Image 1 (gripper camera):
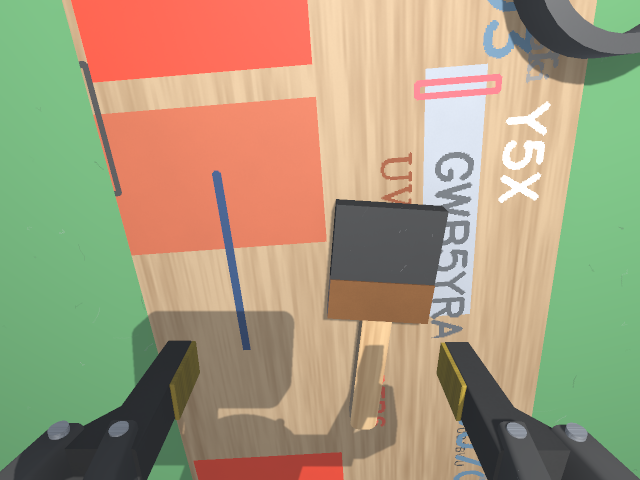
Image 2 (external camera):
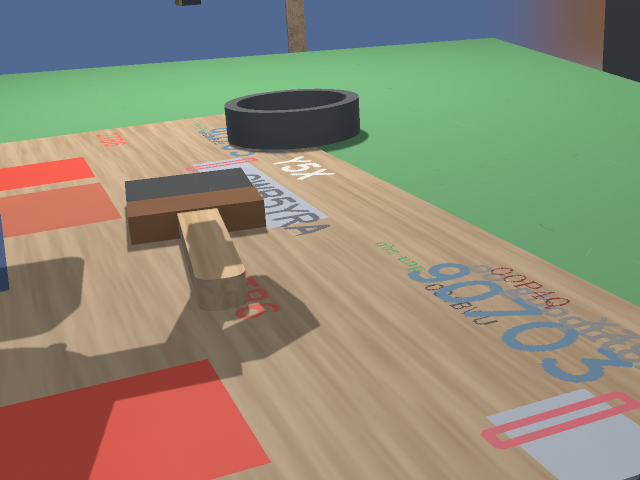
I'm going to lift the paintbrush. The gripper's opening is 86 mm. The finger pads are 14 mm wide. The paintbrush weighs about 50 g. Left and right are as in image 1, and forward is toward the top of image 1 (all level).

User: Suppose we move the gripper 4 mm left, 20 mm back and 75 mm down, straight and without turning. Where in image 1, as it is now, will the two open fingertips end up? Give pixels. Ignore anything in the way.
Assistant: (235, 301) and (389, 301)

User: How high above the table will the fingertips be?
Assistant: 24 mm

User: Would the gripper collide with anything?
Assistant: No

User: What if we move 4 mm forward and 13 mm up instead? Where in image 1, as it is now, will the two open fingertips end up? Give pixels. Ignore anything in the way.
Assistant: (185, 372) and (450, 374)

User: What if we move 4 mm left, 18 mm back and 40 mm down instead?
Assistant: (219, 334) and (401, 335)

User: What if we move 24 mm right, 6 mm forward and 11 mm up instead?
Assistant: (260, 362) and (523, 363)

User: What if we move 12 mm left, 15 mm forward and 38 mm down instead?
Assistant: (193, 273) and (390, 274)
